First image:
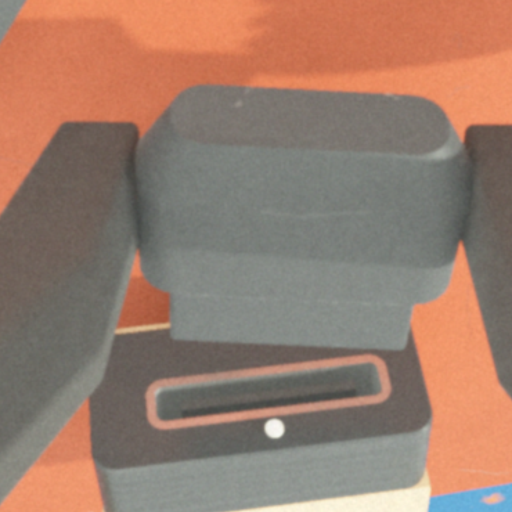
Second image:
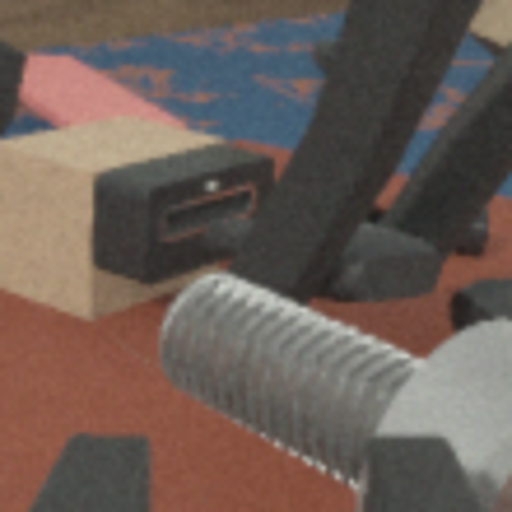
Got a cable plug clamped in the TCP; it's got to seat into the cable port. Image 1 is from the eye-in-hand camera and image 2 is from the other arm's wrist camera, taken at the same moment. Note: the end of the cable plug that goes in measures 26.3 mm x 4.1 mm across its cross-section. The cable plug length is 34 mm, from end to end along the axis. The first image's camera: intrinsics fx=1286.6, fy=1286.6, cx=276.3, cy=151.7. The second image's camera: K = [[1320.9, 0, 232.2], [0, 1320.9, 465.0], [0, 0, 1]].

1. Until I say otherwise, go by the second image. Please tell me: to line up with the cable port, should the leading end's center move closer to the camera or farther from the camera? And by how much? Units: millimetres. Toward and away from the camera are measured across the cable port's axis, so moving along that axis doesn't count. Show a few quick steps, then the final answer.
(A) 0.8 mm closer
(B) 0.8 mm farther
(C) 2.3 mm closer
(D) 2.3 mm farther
The second image: leading end at (251, 229), cable port at (209, 212)
The first image: leading end at (288, 330), cable port at (268, 391)
Let g be the gap along the axis, d the offset away from the second image's camera, and s the offset downward in the second image
s ≈ 0.8 mm
In the second image it looks 8.4 mm out along the axis: 0.81 g + 0.59 d = 8.4
In the first image it looks 2.4 mm across the axis (right is positive): -0.97 d + 0.24 s = 2.4
Solving: g = 12.0 mm, d = -2.3 mm
Final answer: D

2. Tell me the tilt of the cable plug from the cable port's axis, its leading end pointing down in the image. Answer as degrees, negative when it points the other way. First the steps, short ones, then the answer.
Leading end at (251, 229)
30 mm back along its center line: (383, 271)
If it were straight, that would be at (389, 269)
The difference has a component of 3.6 px down in the image
At about 5.86 px/mm, that's 3.6 / 5.86 = 0.6 mm
Its rear end leans asin(0.6 / 30) = 1° that way, so its leading end points up in the image
Final answer: -1

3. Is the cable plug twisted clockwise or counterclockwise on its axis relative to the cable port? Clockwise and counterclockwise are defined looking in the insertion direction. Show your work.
Across its leading end, its midline runs from (249, 240) to (253, 218)
Matched to the cable port, that would run from (251, 240) to (252, 218)
So it's rolled about 9° clockwise
Final answer: clockwise

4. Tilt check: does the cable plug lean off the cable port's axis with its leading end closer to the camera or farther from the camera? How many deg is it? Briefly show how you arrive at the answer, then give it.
If it were straight, the cable plug would be seen about 56° from end-on
It's seen about 53° from end-on
Its rear end leans 56 - 53 = 3° closer to the camera, so its leading end points farther from the camera
Final answer: farther, 3 degrees

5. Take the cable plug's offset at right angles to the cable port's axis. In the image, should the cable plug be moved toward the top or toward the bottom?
Top

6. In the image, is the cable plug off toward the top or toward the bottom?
Bottom
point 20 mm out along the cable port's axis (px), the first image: (266, 290)
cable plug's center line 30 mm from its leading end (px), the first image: (307, 147)
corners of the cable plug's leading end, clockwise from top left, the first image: (172, 310), (403, 321), (405, 351), (169, 340)
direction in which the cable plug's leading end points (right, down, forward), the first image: [-0.05, 0.68, 0.73]
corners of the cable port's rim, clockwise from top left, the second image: (164, 213), (252, 188), (250, 211), (163, 238)
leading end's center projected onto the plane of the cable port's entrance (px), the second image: (201, 214)
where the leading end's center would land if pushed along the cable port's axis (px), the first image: (288, 389)
